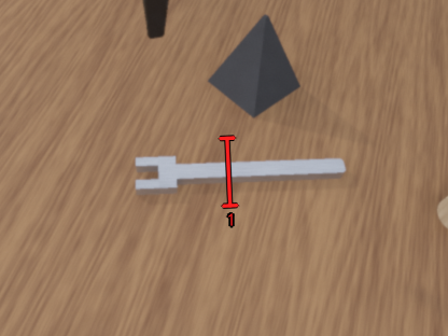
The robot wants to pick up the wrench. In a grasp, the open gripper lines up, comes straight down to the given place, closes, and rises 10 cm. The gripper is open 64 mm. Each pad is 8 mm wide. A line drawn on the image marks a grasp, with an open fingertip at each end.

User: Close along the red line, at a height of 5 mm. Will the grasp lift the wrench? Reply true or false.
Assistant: true
